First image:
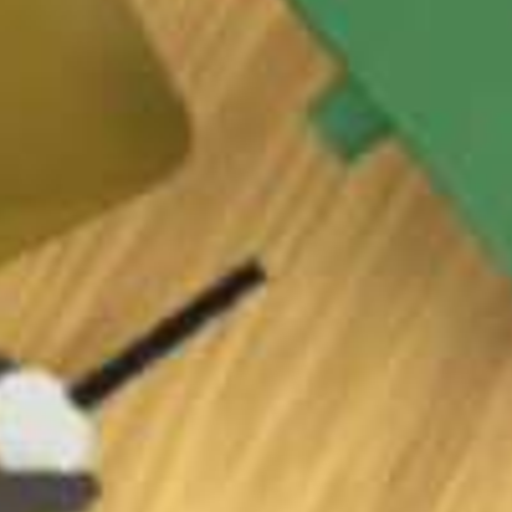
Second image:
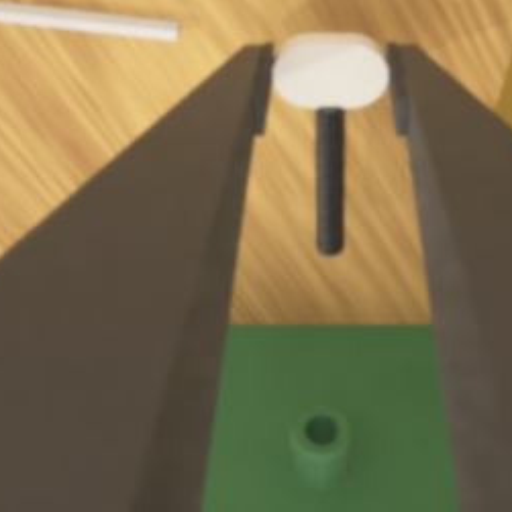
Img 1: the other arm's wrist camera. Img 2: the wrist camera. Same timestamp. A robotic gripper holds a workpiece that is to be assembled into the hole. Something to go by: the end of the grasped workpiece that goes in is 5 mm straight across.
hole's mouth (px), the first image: (321, 139)
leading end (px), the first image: (261, 266)
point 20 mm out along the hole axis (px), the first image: (195, 230)
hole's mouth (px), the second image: (321, 428)
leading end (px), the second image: (330, 247)
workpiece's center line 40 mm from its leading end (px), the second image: (330, 58)
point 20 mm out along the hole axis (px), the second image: (321, 346)
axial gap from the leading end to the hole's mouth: 17.8 mm
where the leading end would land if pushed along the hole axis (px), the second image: (330, 318)
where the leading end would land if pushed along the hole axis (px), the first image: (363, 192)
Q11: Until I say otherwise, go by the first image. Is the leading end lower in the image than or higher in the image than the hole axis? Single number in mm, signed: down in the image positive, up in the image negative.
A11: +9.1
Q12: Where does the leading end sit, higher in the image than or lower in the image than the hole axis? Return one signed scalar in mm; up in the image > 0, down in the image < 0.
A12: -9.1
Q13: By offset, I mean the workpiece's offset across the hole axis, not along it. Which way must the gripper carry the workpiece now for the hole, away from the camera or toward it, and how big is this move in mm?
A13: Toward the camera, 20.3 mm.
